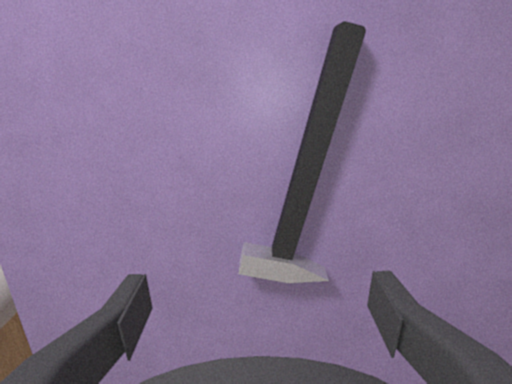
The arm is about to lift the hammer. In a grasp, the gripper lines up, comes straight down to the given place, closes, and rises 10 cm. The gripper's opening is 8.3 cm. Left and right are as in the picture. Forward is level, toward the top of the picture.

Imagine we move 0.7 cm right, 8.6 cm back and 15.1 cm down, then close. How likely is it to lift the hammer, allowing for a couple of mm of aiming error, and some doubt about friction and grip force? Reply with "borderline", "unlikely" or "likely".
borderline

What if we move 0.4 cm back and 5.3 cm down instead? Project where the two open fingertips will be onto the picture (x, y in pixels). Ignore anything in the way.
(183, 229) and (333, 227)

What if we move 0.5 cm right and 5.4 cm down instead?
(191, 222) and (342, 220)

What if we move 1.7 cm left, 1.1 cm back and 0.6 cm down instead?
(117, 303) and (319, 301)

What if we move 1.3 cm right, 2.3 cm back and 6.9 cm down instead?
(212, 244) and (344, 242)
